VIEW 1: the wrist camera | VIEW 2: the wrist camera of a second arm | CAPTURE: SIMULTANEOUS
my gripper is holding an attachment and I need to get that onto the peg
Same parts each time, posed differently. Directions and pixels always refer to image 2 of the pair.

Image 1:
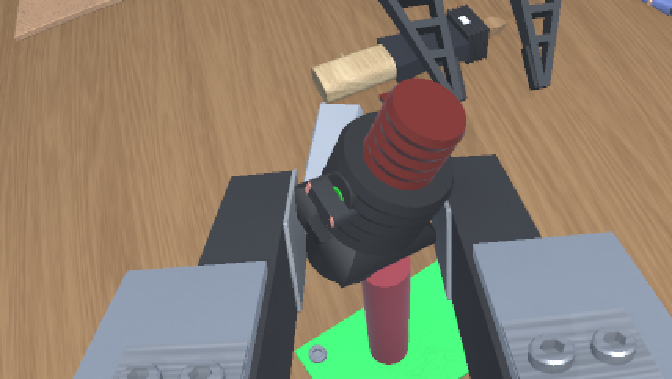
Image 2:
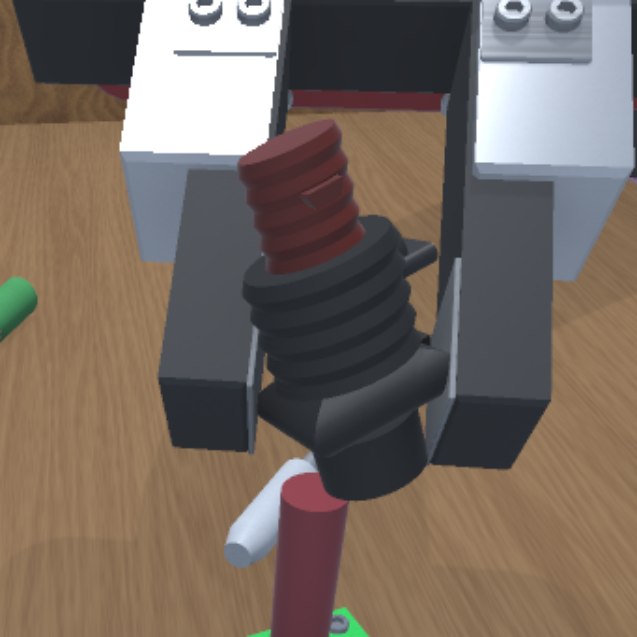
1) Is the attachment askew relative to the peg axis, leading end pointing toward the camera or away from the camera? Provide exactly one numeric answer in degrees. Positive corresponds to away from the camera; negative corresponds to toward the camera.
-1

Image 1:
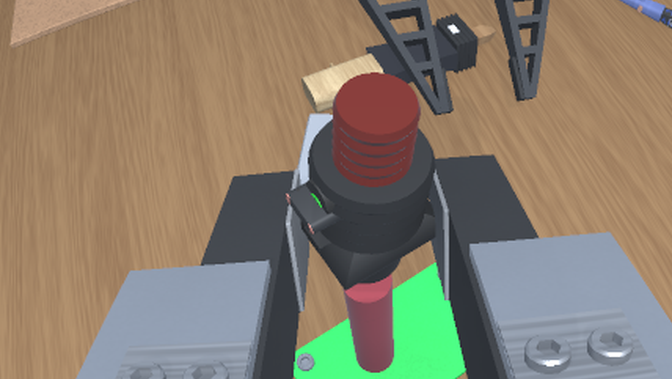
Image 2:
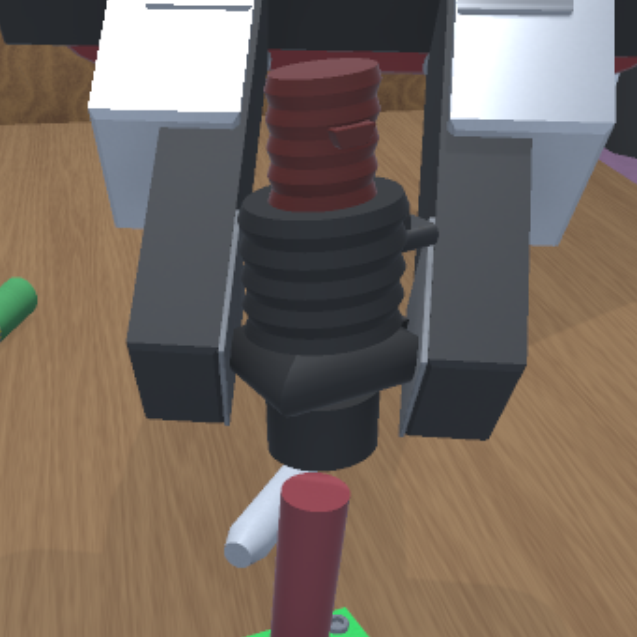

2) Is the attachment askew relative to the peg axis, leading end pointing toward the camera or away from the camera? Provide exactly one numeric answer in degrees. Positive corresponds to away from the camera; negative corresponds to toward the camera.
-2

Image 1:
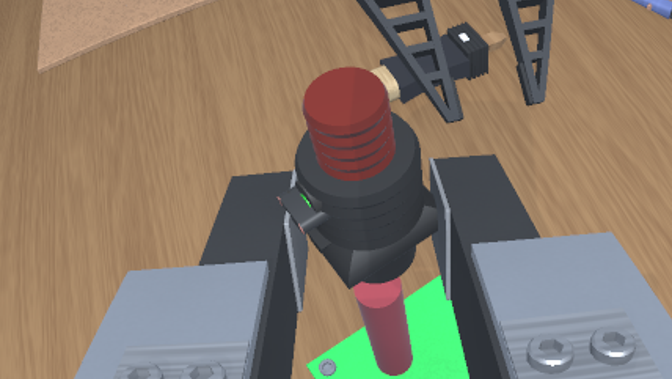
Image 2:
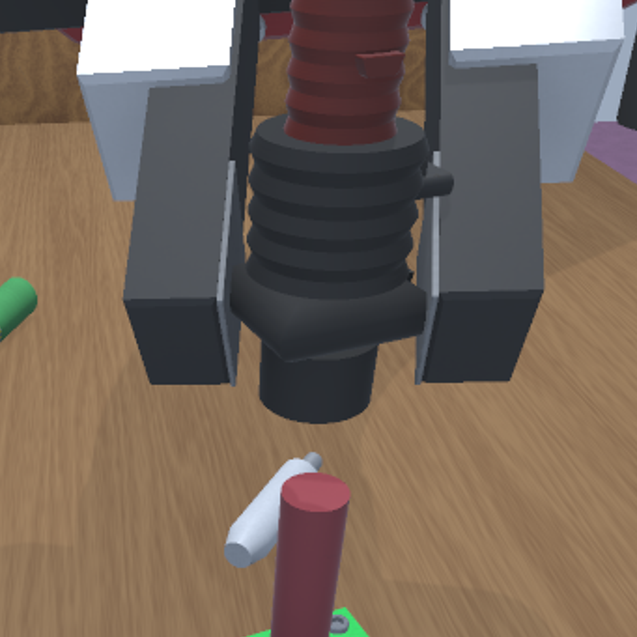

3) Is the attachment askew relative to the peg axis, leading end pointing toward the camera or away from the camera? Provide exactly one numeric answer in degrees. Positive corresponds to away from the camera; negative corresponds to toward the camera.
0

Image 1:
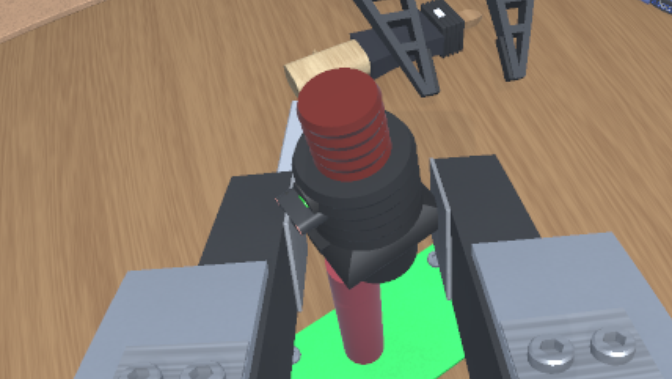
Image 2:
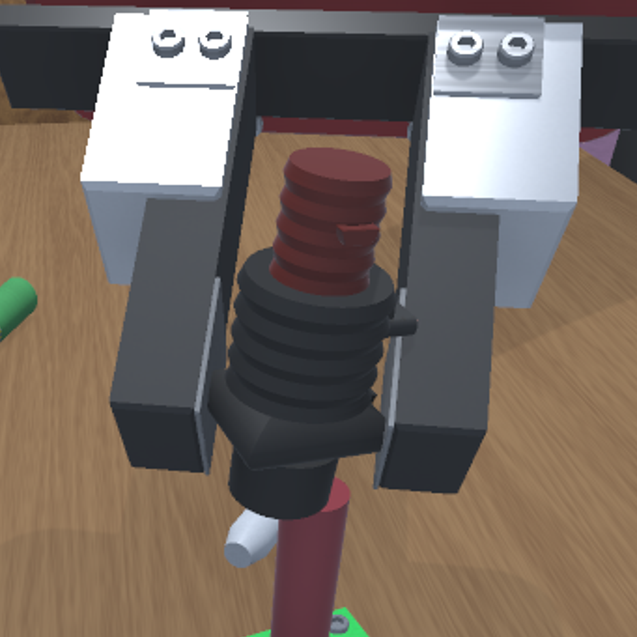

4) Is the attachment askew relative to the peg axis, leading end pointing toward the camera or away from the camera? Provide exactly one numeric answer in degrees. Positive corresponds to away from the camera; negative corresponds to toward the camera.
0

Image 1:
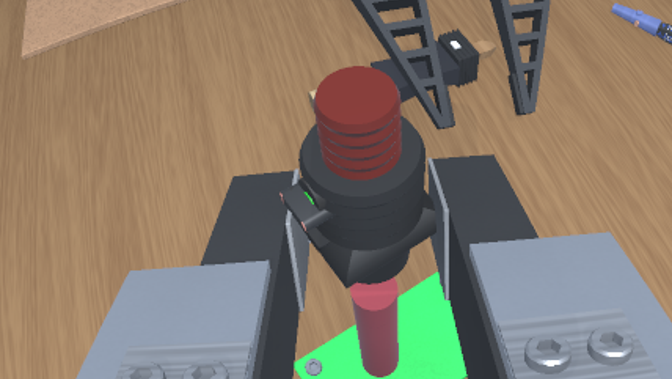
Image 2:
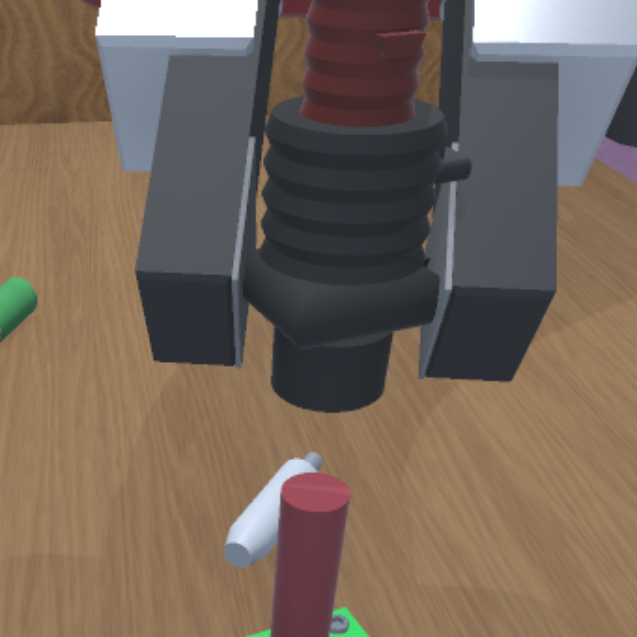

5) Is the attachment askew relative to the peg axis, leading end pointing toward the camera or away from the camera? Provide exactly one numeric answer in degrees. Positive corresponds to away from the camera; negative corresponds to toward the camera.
0
